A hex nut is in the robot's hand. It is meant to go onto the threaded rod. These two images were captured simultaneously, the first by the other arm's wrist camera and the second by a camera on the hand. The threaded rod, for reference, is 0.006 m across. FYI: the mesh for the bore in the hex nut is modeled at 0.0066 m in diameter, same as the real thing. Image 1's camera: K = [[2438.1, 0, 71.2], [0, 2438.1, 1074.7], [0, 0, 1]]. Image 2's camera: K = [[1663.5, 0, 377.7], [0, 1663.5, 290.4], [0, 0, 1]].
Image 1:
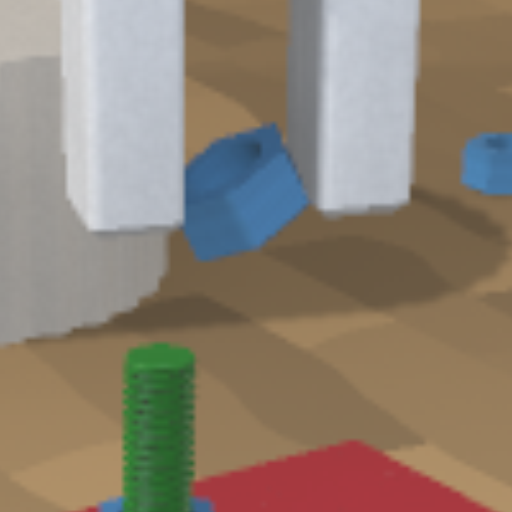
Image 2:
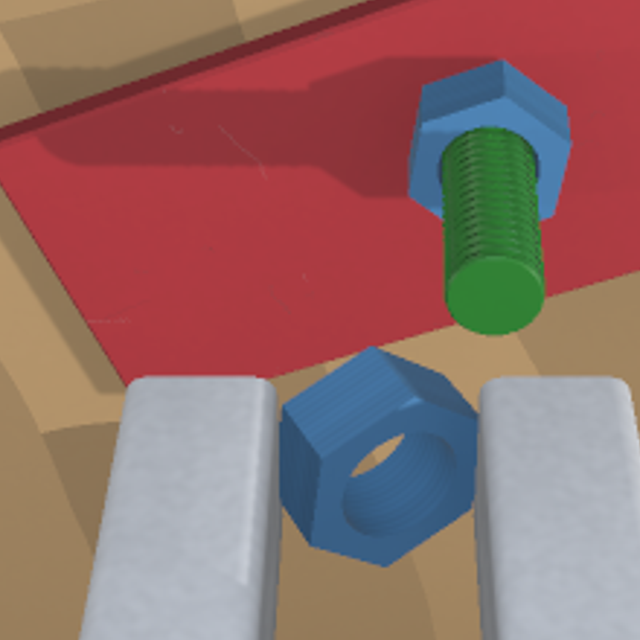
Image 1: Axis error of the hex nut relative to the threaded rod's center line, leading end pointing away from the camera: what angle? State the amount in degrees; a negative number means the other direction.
9.0
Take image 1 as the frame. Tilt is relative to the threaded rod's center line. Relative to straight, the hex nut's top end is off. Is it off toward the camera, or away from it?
toward
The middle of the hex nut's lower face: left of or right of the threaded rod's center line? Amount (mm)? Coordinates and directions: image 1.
right, 7 mm
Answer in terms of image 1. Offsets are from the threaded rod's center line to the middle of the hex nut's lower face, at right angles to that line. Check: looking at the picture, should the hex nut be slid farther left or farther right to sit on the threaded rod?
Farther left
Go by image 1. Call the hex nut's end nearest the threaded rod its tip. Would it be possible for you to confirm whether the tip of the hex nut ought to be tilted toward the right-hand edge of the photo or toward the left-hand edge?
It ought to be tilted toward the left-hand edge.
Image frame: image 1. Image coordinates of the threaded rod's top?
[160, 355]
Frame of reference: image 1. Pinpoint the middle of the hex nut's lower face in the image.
[251, 221]
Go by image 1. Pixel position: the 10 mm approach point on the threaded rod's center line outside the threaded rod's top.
[162, 230]
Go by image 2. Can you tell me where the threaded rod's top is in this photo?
[494, 298]
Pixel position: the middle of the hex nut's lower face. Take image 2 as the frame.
[356, 428]
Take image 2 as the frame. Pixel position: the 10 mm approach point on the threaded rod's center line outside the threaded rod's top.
[500, 411]
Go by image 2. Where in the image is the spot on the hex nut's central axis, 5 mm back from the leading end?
[399, 484]
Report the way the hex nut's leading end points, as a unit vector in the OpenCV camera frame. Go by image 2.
[-0.45, -0.51, 0.73]
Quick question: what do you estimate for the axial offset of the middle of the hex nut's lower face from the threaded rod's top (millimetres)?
10 mm
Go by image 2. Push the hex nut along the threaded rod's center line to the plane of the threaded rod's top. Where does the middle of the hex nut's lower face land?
[362, 318]
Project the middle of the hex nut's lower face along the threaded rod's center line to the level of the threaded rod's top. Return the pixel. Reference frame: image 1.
[246, 342]
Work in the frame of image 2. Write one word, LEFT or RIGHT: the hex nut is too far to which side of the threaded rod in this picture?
LEFT
